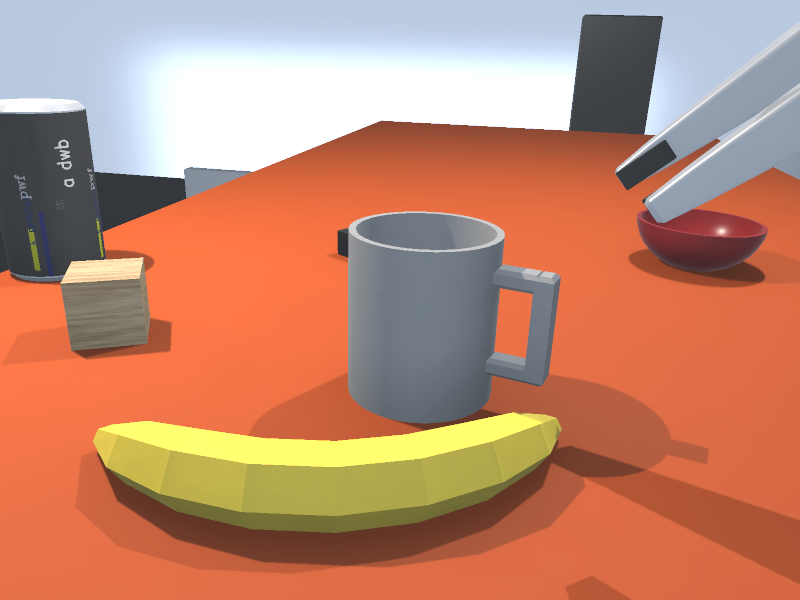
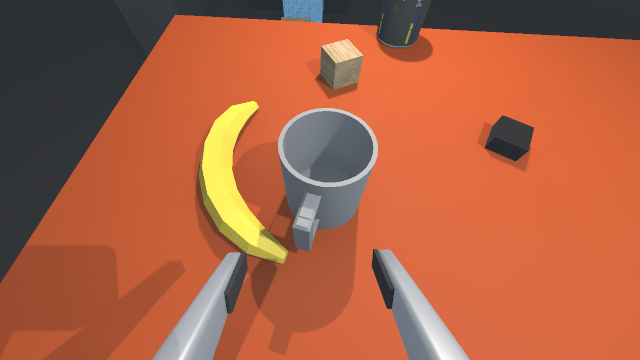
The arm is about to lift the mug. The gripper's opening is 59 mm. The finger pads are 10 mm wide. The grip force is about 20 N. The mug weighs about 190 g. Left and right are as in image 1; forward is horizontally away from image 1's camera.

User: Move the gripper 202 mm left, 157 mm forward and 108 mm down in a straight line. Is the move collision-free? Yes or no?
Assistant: No
